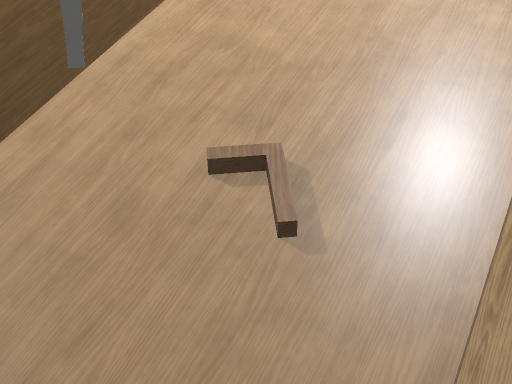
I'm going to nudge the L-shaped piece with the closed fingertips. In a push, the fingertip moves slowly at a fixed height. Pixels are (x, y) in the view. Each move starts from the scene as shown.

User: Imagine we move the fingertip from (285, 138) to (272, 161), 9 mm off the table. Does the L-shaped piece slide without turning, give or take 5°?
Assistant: Yes

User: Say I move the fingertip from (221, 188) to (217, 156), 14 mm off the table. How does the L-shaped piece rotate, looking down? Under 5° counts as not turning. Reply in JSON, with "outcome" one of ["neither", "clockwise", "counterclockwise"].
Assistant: {"outcome": "clockwise"}

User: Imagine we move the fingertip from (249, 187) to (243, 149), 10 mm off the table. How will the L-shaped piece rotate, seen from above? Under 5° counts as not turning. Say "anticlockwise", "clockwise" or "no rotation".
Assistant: clockwise

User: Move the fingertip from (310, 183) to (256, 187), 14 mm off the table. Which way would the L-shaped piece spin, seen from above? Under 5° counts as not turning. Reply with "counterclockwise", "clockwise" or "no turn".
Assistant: clockwise

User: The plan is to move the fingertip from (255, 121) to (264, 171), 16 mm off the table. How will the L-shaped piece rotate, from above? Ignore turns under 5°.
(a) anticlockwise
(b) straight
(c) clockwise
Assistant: b

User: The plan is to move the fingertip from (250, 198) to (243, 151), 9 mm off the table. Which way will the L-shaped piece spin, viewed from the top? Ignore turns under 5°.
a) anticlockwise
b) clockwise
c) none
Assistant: b

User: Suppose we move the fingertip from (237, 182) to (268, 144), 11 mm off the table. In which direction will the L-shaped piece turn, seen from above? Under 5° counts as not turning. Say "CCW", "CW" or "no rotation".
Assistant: CW

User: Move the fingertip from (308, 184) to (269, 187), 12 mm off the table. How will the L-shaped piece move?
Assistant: It slides, and turns clockwise by about 15° (seen from above).
